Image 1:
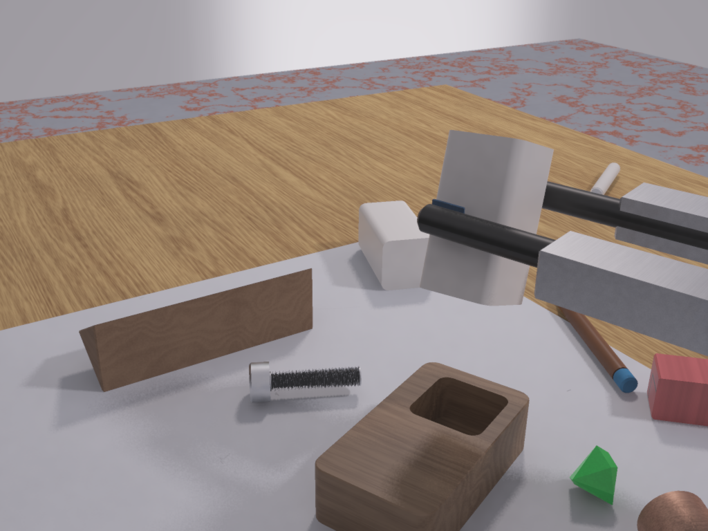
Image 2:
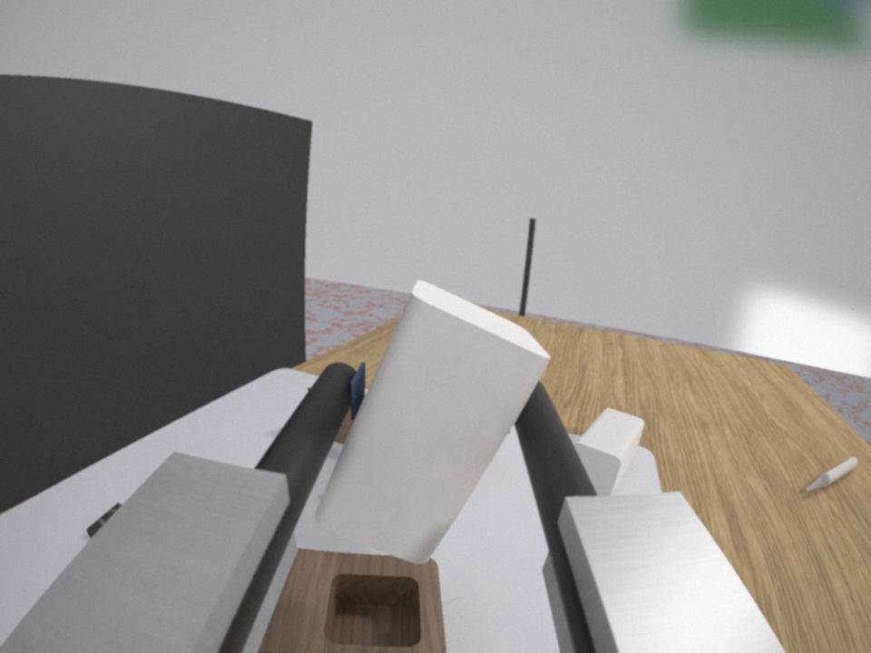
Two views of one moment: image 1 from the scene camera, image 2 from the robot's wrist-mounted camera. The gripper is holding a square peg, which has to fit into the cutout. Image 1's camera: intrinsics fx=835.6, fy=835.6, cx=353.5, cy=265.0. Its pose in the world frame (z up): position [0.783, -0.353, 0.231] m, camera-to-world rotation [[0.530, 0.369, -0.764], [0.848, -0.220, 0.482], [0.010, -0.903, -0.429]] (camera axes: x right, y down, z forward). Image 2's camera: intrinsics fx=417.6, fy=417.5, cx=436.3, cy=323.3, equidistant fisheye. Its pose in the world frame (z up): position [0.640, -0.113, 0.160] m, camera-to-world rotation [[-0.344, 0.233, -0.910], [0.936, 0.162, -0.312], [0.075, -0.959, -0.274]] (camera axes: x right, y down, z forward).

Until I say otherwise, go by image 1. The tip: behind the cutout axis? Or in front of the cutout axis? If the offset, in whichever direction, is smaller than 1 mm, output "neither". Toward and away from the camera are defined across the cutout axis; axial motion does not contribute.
Behind
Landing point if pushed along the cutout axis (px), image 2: (379,609)

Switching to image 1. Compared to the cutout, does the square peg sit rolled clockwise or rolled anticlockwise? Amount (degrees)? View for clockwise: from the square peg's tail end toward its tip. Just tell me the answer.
5 degrees clockwise

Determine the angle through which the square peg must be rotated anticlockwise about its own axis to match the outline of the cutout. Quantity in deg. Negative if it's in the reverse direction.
5
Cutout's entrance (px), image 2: (373,608)

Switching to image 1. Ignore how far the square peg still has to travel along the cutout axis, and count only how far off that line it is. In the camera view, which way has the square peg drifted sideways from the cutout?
To the right

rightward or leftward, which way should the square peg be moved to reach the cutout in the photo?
leftward
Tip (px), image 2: (378,510)
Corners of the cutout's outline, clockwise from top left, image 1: (405,410), (443,374), (512,399), (477,438)
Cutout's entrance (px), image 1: (459,404)
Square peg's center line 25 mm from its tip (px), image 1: (483,234)

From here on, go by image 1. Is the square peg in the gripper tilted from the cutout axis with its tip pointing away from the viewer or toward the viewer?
Toward

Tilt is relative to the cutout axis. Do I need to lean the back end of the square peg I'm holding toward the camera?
Yes.

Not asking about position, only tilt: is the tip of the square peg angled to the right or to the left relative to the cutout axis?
Left

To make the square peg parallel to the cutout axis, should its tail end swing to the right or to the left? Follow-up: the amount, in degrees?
7 degrees left
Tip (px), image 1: (470,295)
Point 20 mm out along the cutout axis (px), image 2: (372,576)
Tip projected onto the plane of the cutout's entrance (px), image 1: (462,402)
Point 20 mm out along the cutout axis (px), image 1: (462,364)
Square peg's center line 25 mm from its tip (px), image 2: (413,443)
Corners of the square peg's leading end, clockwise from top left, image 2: (337,459), (431,498), (429,568), (310,522)
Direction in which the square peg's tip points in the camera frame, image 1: [-0.18, 0.98, 0.11]
